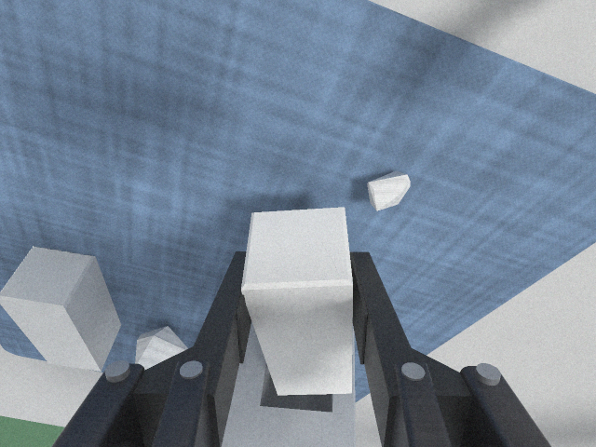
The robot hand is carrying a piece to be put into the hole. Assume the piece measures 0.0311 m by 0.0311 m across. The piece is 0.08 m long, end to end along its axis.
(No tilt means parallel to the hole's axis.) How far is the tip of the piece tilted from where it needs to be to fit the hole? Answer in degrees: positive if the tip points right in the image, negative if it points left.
+4°
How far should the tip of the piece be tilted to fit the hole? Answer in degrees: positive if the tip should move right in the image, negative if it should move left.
-4°
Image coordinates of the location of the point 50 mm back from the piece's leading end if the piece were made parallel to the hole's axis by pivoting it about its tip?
[315, 301]
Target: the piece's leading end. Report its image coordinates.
[314, 360]
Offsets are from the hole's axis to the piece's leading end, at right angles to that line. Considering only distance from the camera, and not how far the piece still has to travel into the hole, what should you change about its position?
Move it closer to the camera
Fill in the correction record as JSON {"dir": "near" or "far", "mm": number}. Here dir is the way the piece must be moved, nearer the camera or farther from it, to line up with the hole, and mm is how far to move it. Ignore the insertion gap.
{"dir": "near", "mm": 2.1}
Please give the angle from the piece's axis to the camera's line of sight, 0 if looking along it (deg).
25°
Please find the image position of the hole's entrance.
[299, 372]
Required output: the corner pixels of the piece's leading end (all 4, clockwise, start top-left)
[283, 332], [343, 329], [348, 391], [281, 393]
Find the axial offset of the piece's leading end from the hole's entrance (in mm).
9.2 mm
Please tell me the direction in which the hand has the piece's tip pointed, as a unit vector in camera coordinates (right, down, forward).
[0.10, 0.70, 0.71]
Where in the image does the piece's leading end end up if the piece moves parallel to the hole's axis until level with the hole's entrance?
[313, 368]
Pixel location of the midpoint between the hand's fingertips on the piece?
[302, 273]
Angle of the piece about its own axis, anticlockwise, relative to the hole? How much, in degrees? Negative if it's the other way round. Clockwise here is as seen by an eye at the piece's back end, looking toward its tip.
+5
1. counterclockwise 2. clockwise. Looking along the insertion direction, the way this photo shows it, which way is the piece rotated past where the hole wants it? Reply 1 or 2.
1
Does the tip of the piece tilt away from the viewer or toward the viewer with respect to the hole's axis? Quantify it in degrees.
toward, 2°
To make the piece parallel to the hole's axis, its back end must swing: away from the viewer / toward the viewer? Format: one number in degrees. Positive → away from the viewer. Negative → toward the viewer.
-2
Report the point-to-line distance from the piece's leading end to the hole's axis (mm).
7.3 mm
